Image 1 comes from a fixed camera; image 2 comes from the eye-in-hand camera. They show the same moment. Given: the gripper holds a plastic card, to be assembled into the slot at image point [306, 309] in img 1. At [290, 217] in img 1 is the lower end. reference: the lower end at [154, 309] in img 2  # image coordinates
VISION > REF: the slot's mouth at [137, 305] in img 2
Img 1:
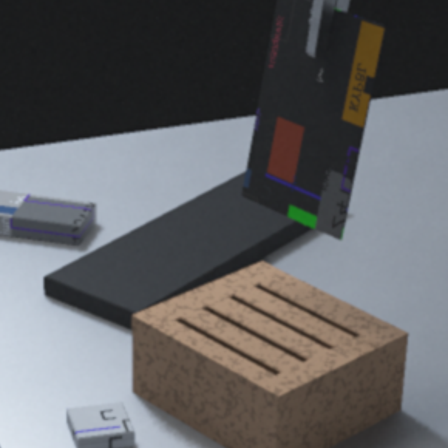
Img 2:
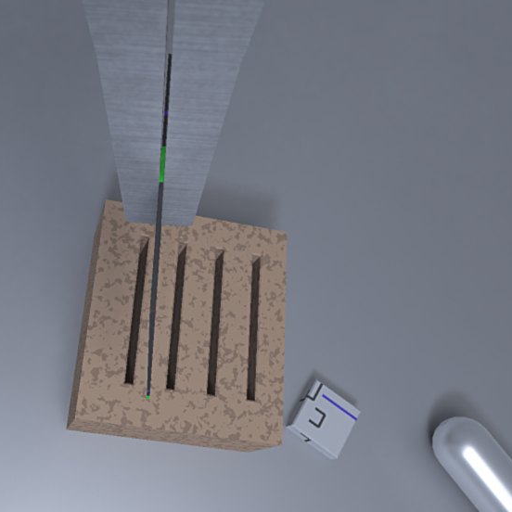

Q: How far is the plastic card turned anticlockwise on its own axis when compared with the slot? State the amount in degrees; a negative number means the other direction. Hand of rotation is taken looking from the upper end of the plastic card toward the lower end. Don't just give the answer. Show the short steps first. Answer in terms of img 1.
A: Across its lower end, its midline runs from [244, 197] to [338, 239]
Matched to the slot, that would run from [245, 196] to [337, 239]
So it's rolled about 2° anticlockwise
Answer: 2
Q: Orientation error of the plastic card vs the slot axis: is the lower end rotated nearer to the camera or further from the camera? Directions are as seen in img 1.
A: Nearer
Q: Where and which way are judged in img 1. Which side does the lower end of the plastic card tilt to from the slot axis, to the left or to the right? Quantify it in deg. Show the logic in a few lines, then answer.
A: Lower end at [290, 217]
50 mm back along its center line: [313, 97]
If it were straight, that would be at [296, 100]
The difference has a component of 16.8 px to the right
At about 2.58 px/mm, that's 16.8 / 2.58 = 6.5 mm
Its upper end leans asin(6.5 / 50) = 7° that way, so its lower end points to the left
Answer: Left, 7°
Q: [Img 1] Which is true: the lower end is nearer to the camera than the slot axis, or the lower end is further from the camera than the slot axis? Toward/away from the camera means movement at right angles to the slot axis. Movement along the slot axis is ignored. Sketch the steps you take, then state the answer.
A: Img 1: lower end at [290, 217], slot at [306, 309]
Img 2: lower end at [154, 309], slot at [137, 305]
Let g be the gap along the axis, d the offset away from img 1's camera, and s the offset to the right in img 1
s ≈ -8.6 mm
In img 1 it looks 36.2 mm out along the axis: 0.88 g + 0.47 d = 36.2
In img 2 it looks 1.8 mm out along the axis: 0.33 g - 0.88 d + 0.35 s = 1.8
Solving: g = 36.7 mm, d = 8.3 mm
Answer: Further
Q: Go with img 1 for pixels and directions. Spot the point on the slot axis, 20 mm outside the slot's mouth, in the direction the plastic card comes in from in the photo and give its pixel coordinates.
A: [309, 265]
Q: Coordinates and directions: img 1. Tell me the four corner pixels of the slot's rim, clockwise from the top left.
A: [255, 286], [260, 283], [360, 333], [355, 336]
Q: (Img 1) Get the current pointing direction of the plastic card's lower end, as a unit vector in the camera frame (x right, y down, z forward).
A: [-0.17, 0.92, 0.34]
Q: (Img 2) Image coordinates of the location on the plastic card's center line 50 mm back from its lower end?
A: [157, 246]
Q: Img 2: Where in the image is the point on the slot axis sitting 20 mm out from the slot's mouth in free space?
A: [148, 289]
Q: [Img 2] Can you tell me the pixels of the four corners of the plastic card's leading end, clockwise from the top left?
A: [158, 233], [161, 233], [150, 394], [146, 394]
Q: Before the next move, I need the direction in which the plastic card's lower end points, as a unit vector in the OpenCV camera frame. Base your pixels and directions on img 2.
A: [-0.02, 0.39, 0.92]
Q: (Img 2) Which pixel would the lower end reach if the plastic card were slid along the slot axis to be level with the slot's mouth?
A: [133, 337]
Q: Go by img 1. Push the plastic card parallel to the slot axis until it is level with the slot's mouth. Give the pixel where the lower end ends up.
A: [286, 298]
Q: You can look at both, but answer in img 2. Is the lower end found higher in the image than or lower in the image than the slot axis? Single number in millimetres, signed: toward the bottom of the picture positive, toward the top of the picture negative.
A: 11.9
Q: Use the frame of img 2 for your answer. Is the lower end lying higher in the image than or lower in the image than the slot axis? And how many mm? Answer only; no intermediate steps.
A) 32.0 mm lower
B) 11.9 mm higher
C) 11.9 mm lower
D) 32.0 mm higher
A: C
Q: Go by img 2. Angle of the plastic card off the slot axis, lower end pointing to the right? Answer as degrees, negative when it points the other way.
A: 11
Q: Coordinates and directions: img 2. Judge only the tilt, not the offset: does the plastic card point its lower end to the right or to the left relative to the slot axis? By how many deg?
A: Right, 11°
